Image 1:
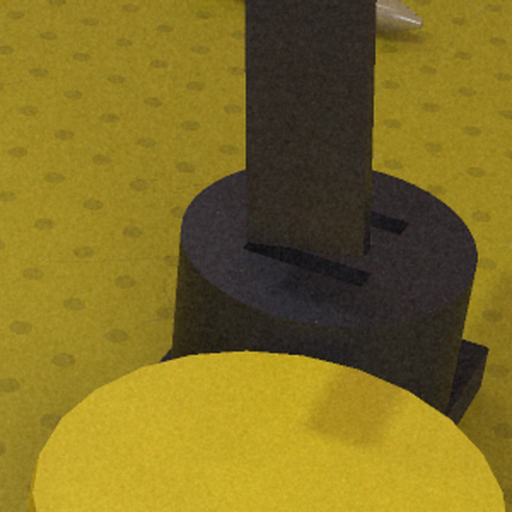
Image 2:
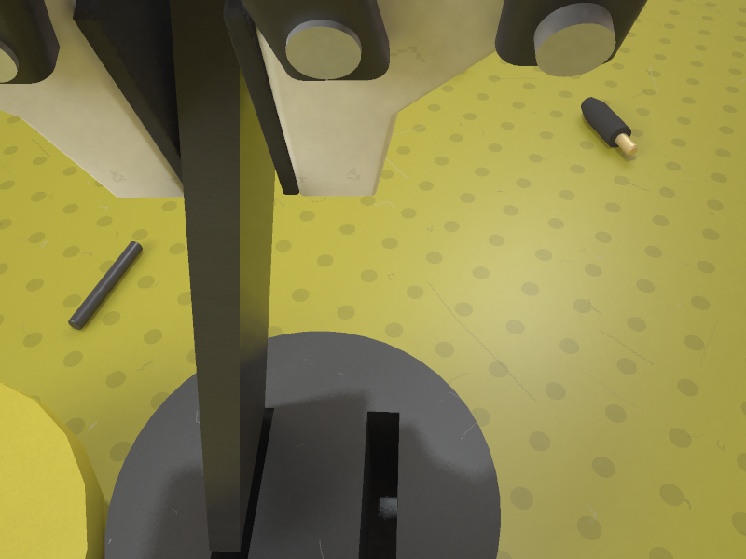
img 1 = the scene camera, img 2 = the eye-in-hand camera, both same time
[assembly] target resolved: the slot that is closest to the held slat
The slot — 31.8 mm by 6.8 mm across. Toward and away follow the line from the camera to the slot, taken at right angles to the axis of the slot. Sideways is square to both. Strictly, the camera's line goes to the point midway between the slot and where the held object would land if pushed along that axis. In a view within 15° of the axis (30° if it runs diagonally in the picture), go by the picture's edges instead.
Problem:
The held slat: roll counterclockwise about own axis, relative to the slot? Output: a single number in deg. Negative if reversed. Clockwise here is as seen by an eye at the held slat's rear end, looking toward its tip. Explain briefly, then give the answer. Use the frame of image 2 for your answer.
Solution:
Across its tip, its midline runs from [226, 471] to [253, 473]
Matched to the slot, that would run from [226, 471] to [253, 474]
So it's rolled about 2° counterclockwise
Answer: 2
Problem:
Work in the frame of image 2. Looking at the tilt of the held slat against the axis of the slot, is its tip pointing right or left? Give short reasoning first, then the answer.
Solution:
Tip at [240, 472]
50 mm back along its center line: [240, 270]
If it were straight, that would be at [160, 314]
The difference has a component of 92.3 px right
At about 7.99 px/mm, that's 92.3 / 7.99 = 11.6 mm
Its rear end leans asin(11.6 / 50) = 13° that way, so its tip points left
Answer: Left
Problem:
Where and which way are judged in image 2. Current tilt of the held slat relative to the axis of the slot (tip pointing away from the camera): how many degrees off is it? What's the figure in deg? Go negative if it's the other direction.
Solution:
-3
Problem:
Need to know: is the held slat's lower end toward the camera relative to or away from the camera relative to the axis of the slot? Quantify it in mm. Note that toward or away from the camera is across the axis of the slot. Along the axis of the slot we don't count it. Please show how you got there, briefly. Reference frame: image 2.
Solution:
Image 2: tip at [240, 472], slot at [244, 481]
Image 1: tip at [307, 246], slot at [306, 260]
Let g be the gap along the axis, d the offset away from image 2's camera, and s the offset to the right in image 2
s ≈ 0.1 mm
In image 2 it looks 1.8 mm out along the axis: 0.42 g + 0.91 d = 1.8
In image 1 it looks 3.4 mm out along the axis: 0.84 g - 0.16 d + 0.52 s = 3.4
Solving: g = 4.0 mm, d = 0.1 mm
Answer: Away, 0.1 mm
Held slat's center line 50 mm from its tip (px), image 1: [309, 42]
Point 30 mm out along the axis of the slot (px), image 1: [320, 153]
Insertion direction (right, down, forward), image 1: [-0.07, 0.75, 0.66]
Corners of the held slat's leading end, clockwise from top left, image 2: [240, 406], [264, 409], [239, 553], [209, 551]
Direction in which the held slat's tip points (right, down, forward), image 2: [-0.15, 0.76, 0.64]
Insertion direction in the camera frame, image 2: [0.02, 0.65, 0.76]
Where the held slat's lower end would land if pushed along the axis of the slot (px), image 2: [244, 480]
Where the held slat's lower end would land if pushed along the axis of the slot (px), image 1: [306, 260]
